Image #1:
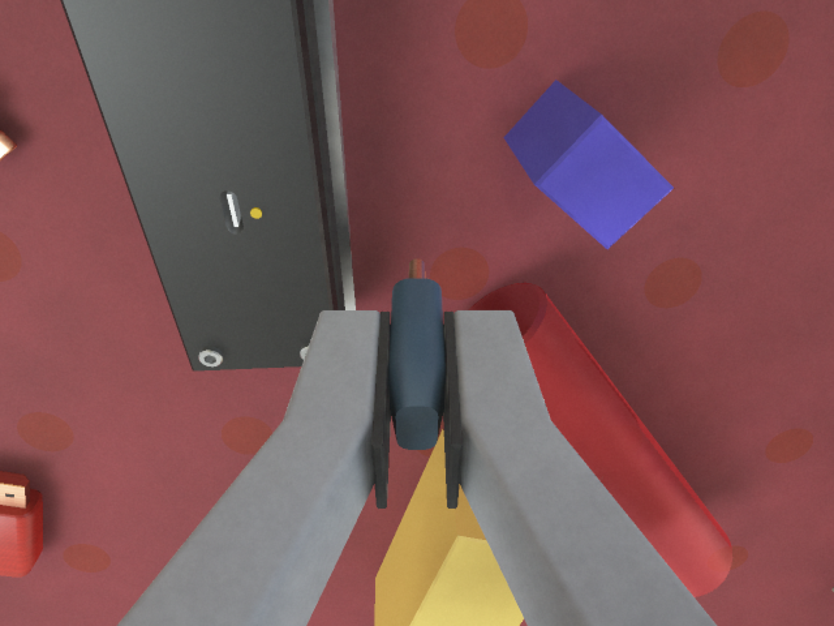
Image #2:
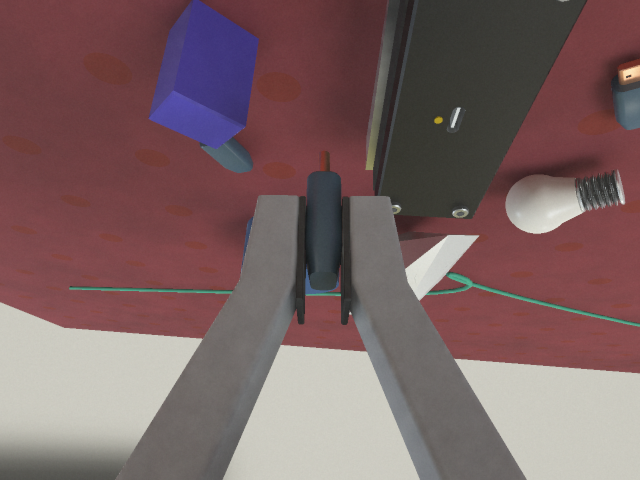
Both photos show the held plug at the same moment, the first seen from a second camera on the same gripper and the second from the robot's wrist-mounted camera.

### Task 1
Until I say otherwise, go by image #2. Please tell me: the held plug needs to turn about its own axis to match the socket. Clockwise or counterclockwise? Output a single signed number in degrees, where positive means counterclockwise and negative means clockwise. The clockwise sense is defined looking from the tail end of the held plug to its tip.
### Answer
0
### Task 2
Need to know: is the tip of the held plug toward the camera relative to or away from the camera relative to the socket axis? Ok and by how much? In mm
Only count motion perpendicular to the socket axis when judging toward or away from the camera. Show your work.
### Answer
Image #2: tip at [324, 162], socket at [455, 120]
Image #1: tip at [416, 279], socket at [231, 213]
Let g be the gap along the axis, d the offset away from image #2's camera, and s the offset to the right in image #2
s ≈ -31.0 mm
In image #2 it looks 3.9 mm out along the axis: 0.72 g + 0.69 d + 0.12 s = 3.9
In image #1 it looks 0.1 mm out along the axis: 0.56 g - 0.68 d + 0.47 s = 0.1
Solving: g = 17.5 mm, d = -7.2 mm
Answer: Toward, 7.2 mm
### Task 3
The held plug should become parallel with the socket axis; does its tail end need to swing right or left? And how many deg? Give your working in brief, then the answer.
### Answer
Tip at [324, 162]
20 mm back along its center line: [323, 238]
If it were straight, that would be at [318, 237]
The difference has a component of 5.4 px right
At about 4.83 px/mm, that's 5.4 / 4.83 = 1.1 mm
Its tail end leans asin(1.1 / 20) = 3° that way, so its tip points left
Answer: Left, 3°
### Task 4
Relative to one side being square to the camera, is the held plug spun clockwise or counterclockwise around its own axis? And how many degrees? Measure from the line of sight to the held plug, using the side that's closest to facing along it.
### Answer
0°
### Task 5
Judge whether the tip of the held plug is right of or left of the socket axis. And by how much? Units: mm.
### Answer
Left, 31.0 mm
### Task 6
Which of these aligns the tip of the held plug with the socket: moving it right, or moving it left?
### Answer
Right
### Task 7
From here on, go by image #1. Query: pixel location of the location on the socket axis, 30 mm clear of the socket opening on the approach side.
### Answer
[193, 328]
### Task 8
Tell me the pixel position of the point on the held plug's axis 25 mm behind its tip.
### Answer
[416, 399]
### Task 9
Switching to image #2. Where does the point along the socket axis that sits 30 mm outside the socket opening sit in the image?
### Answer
[467, 221]
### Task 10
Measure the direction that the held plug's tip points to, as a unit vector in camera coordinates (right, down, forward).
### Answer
[0.01, -0.86, 0.51]
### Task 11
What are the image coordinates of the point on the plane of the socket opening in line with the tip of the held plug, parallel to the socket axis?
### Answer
[328, 106]
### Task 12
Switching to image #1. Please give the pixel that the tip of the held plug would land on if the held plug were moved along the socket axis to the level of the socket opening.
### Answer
[411, 219]
